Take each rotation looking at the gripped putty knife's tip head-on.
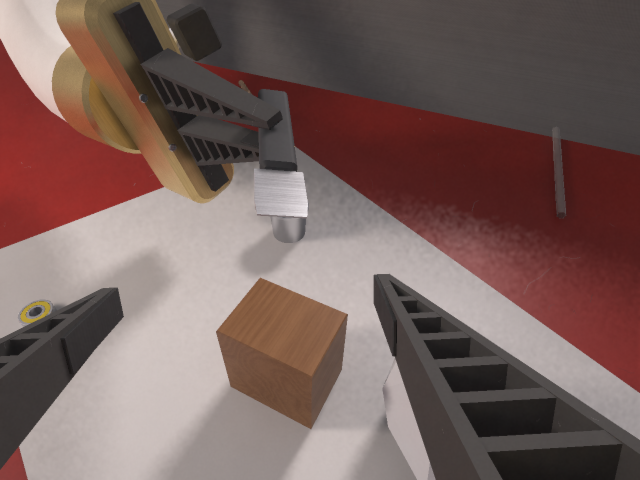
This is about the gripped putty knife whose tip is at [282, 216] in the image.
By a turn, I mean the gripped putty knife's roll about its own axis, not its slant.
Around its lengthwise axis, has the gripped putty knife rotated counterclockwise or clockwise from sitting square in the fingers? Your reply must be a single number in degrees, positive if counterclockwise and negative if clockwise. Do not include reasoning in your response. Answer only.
-24
